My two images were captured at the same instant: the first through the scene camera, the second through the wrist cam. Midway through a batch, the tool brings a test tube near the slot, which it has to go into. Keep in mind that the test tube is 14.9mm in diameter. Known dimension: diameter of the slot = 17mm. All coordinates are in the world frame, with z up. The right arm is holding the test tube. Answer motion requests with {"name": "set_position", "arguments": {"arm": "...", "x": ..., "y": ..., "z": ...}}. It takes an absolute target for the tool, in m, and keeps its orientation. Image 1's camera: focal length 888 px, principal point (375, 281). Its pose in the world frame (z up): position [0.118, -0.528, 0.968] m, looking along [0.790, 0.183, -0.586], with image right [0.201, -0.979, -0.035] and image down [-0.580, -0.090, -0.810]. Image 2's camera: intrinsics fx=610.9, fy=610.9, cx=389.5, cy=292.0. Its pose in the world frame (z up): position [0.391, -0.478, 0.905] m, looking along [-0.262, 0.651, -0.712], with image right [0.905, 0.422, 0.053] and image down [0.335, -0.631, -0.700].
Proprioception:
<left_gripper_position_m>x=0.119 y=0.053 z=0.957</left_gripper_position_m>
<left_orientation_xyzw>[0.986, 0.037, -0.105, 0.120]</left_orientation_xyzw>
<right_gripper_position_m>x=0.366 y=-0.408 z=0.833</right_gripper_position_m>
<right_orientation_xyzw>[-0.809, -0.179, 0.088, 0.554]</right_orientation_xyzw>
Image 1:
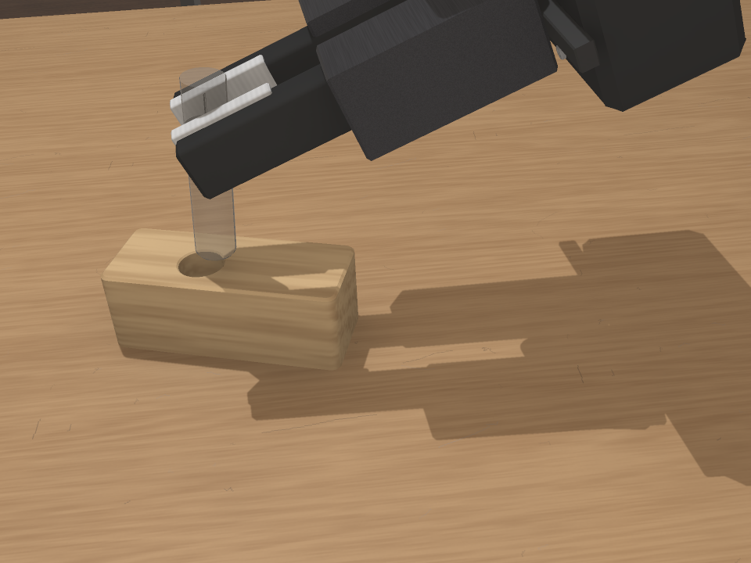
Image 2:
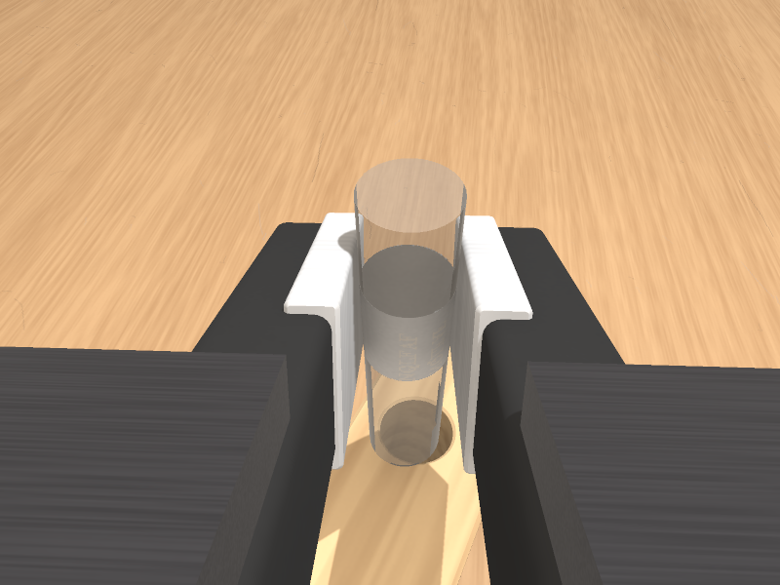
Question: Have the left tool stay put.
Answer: {"name": "set_position", "arguments": {"arm": "left", "x": 0.119, "y": 0.053, "z": 0.957}}
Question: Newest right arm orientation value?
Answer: [-0.809, -0.179, 0.088, 0.554]
